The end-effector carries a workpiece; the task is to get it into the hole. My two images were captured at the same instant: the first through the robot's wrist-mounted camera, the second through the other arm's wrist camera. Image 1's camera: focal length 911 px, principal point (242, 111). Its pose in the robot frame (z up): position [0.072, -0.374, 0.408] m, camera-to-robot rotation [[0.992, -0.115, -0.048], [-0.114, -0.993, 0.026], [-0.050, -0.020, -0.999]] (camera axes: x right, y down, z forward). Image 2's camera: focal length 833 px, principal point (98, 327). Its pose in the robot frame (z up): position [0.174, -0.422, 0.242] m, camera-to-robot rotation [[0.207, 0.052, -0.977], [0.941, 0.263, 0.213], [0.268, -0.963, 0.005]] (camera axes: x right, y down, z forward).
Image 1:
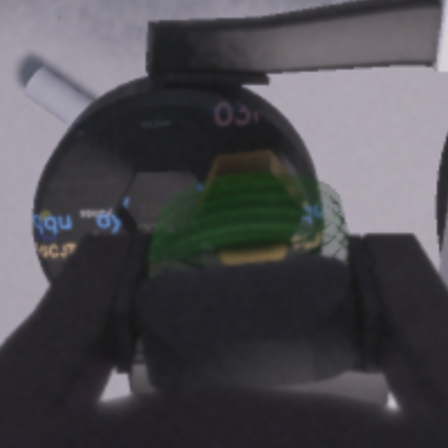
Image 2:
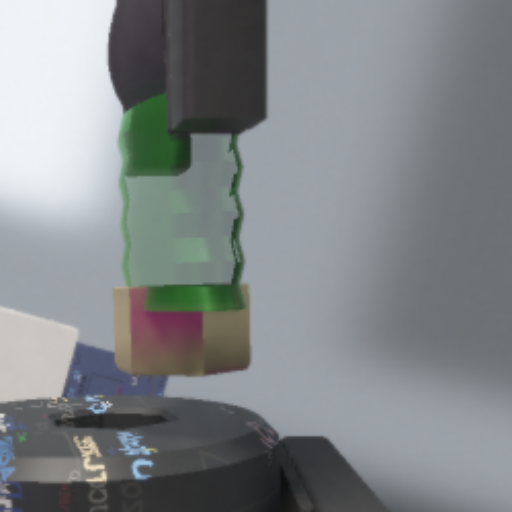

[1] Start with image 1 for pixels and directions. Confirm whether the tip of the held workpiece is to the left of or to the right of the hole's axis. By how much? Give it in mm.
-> right, 15.0 mm
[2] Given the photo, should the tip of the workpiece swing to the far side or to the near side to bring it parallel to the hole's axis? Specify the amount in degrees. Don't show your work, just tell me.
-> 0.0 degrees
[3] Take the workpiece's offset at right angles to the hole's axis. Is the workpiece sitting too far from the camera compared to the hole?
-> No
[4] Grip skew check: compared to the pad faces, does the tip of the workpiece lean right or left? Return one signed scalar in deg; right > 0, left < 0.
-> 0.0
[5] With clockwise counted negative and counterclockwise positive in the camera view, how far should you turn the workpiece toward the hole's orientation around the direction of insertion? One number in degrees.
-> -4.5°
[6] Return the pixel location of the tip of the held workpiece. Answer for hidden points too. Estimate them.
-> (249, 193)
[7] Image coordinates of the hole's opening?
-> (167, 216)
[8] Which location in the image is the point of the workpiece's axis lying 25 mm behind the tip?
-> (248, 252)
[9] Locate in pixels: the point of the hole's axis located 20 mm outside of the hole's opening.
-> (156, 260)
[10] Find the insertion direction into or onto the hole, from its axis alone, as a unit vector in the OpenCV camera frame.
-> [0.01, -0.28, 0.96]
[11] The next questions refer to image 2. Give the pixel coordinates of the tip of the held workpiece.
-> (181, 369)
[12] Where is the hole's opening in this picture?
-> (112, 417)
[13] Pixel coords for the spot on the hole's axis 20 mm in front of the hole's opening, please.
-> (108, 291)
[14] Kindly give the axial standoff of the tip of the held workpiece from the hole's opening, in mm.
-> 9.1 mm
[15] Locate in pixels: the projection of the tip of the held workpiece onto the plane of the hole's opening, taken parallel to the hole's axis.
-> (182, 433)
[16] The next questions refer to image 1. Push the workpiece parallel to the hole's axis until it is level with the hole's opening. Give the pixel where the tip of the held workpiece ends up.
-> (249, 176)
